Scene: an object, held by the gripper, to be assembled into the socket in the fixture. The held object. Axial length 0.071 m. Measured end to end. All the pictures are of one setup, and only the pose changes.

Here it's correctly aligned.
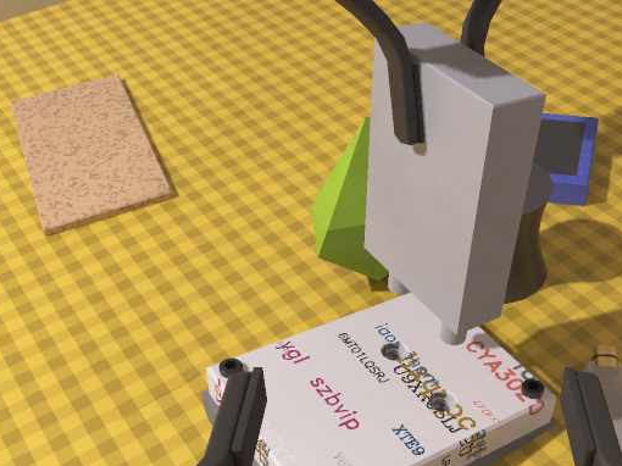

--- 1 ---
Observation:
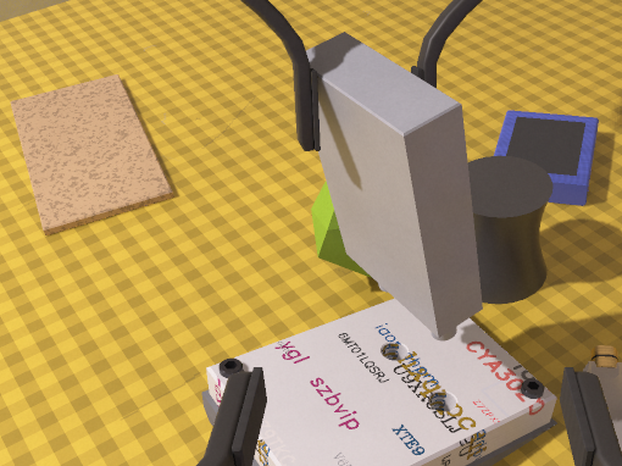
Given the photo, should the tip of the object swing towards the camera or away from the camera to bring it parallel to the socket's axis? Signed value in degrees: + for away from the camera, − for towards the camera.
-9
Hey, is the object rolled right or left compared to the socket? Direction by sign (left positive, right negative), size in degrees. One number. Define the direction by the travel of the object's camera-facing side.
-1

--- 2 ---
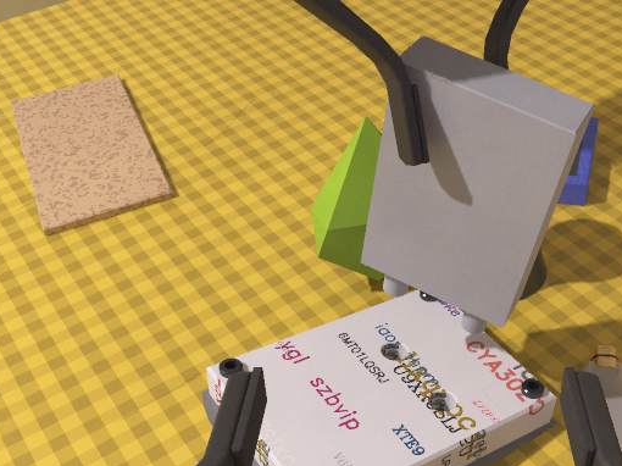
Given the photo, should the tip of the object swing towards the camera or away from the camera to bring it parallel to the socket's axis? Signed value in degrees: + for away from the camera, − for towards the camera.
-6
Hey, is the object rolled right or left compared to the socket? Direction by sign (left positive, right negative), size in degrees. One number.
-30

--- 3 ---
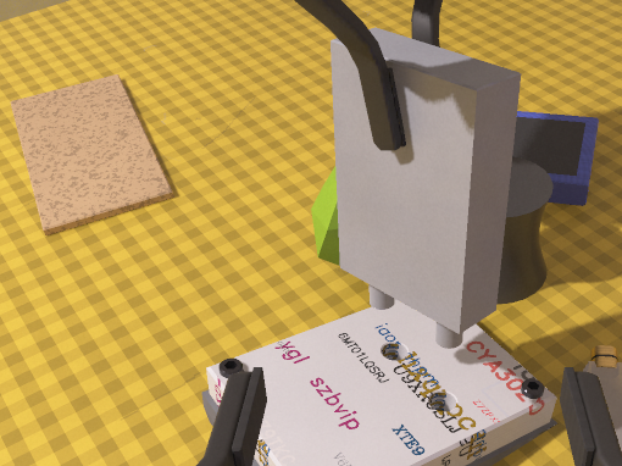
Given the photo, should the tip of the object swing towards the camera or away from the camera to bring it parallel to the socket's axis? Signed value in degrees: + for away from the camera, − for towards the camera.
+4
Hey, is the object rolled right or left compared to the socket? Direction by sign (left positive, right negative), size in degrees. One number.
-11

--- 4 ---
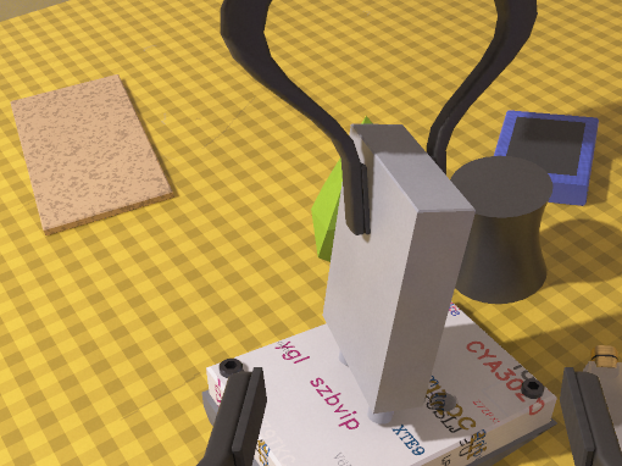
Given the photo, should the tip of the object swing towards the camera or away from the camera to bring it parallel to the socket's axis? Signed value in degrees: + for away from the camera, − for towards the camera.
+4
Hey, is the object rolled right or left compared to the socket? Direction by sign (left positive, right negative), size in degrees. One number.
+13

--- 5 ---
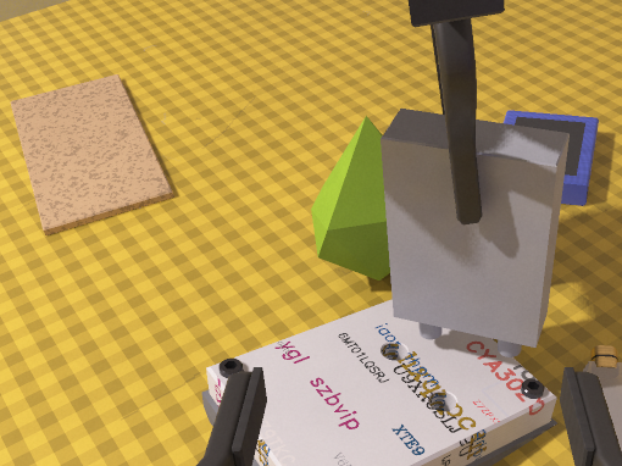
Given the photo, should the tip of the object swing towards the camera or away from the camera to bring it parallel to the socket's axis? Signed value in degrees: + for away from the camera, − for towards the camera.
-6
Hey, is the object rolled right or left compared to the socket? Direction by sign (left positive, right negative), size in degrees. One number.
-36
